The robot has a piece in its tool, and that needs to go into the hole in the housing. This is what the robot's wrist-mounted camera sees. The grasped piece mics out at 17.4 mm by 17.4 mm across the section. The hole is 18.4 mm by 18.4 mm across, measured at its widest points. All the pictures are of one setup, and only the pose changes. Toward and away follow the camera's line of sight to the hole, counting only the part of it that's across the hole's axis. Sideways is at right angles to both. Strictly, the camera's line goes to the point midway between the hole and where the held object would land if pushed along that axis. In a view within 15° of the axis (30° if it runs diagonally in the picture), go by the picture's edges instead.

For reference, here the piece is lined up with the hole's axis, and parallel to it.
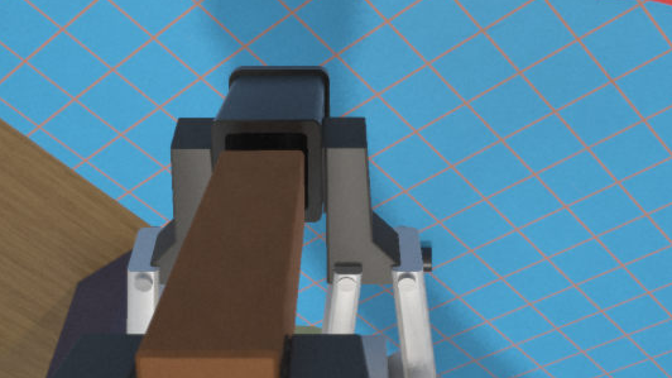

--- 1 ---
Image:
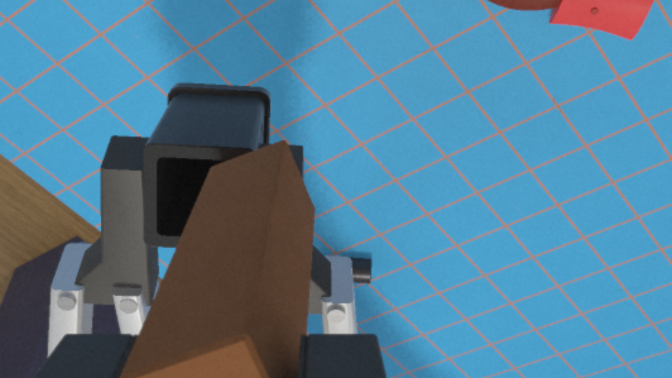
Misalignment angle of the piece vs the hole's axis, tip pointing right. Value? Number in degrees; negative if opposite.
+2
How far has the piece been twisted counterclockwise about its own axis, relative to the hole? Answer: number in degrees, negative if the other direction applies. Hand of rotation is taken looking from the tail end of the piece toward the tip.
+25
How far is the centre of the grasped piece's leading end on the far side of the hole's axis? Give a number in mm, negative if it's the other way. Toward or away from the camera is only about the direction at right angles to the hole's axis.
-7.5
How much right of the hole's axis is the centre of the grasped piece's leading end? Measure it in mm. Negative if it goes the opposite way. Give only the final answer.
+13.0
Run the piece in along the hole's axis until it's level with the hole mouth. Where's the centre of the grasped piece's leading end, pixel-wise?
[264, 180]

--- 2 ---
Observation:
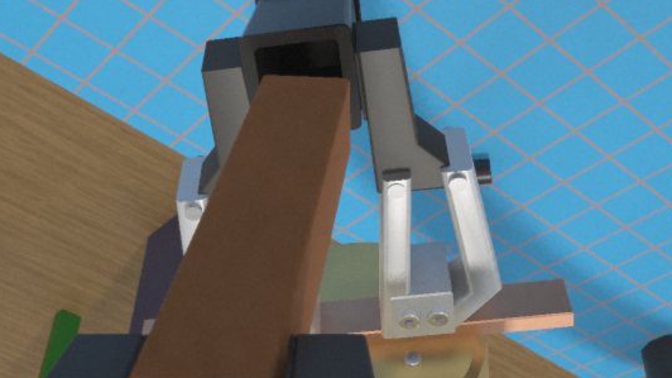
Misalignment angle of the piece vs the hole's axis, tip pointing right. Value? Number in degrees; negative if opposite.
+4
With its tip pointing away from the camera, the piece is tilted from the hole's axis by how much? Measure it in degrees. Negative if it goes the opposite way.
-11
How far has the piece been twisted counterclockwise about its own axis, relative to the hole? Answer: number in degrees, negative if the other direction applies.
-7
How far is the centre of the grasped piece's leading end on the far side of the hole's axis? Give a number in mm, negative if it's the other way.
+0.9
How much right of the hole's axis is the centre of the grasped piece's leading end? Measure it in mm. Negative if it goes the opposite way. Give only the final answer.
+2.5
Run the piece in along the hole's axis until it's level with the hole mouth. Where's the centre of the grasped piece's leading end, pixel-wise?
[311, 90]

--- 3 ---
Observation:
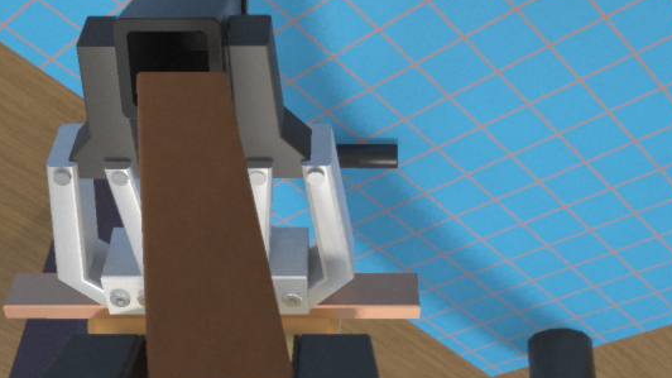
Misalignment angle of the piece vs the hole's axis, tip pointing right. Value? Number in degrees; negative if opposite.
-15
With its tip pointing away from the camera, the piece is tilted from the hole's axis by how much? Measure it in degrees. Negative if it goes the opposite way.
-2
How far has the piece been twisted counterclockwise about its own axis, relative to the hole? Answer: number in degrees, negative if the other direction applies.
-5
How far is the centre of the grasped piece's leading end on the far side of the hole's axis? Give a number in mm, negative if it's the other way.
-4.1
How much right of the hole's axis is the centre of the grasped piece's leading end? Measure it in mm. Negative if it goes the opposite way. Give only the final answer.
+6.0
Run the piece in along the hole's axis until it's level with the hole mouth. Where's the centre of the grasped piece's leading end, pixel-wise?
[200, 66]

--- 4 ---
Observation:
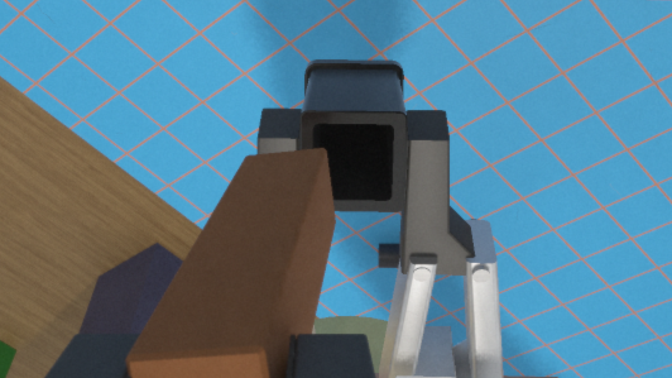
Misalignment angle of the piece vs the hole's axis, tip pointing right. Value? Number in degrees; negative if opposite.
+3
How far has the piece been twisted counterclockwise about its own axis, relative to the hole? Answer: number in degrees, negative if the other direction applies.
+8
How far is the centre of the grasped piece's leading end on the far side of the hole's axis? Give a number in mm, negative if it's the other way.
+2.0
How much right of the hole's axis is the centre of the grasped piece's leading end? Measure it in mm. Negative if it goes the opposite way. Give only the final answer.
-12.9
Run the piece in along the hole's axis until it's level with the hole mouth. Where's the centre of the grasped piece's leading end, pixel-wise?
[296, 164]

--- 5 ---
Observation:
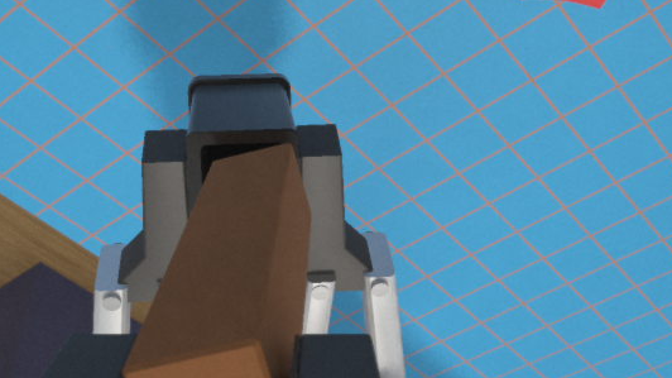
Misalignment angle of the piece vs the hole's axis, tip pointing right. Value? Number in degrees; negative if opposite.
+7
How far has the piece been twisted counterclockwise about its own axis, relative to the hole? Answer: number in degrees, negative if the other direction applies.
+14
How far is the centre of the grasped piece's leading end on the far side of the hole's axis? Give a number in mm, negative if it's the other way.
-1.1
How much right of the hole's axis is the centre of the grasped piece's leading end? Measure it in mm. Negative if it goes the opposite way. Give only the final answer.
+3.9
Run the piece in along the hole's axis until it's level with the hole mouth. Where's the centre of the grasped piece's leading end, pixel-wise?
[261, 177]
